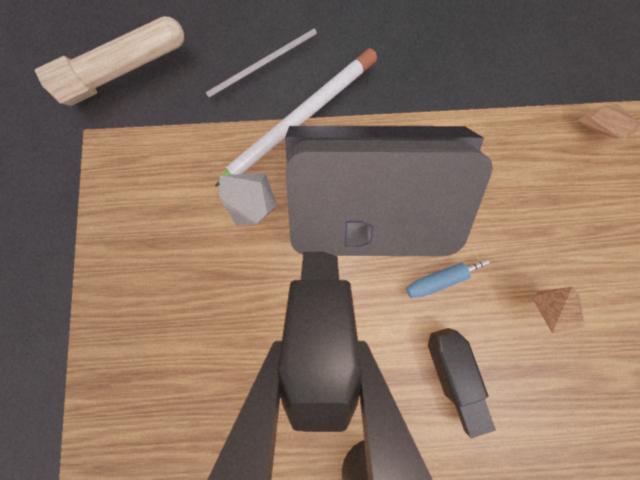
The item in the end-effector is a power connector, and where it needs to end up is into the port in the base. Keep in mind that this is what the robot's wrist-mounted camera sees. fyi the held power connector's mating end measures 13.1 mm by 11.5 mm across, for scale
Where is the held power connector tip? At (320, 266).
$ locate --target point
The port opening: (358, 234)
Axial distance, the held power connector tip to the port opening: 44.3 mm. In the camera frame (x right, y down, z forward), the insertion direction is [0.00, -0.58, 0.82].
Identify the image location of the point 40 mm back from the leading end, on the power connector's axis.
(319, 375)
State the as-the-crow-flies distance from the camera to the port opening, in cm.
14.5 cm
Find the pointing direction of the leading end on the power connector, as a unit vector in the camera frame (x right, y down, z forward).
[0.00, -0.53, 0.85]
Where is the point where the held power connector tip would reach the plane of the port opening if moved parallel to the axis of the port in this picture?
(320, 205)
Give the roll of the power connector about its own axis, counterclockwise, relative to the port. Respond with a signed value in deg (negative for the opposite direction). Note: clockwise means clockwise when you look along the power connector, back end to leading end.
0
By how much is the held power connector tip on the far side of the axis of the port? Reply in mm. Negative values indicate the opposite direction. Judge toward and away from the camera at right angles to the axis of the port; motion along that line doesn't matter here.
-19.1
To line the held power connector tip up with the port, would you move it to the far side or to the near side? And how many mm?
Far side, 19.1 mm
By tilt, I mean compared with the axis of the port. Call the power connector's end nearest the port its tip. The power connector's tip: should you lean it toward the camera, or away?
toward
